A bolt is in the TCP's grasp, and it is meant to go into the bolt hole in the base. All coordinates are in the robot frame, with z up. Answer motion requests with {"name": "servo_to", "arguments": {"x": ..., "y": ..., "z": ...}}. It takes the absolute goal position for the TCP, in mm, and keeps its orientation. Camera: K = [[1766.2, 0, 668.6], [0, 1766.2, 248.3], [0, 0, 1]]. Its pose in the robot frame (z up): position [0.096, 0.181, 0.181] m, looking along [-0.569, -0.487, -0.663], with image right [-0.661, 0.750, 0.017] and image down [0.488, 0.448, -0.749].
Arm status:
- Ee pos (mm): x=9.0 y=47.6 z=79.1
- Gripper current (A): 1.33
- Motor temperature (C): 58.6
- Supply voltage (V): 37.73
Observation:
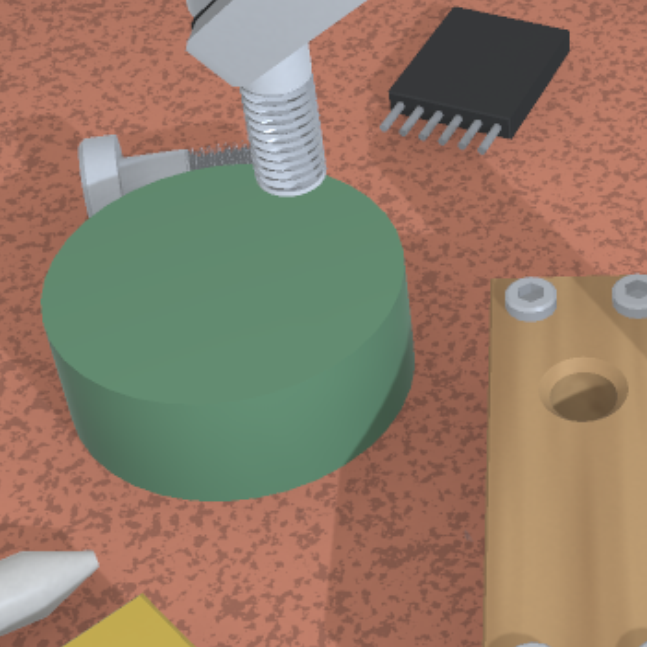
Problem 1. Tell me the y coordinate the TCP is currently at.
47.6

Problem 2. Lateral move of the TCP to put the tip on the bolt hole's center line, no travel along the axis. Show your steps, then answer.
Now at x=9.0 y=47.6 z=79.1
Move by x=-22.5 y=22.9 z=0.0
x: 9.0 - 22.5 = -13.5
y: 47.6 + 22.9 = 70.5
z: 79.1 + 0.0 = 79.1
Final answer: {"name": "servo_to", "arguments": {"x": -13.5, "y": 70.5, "z": 79.1}}
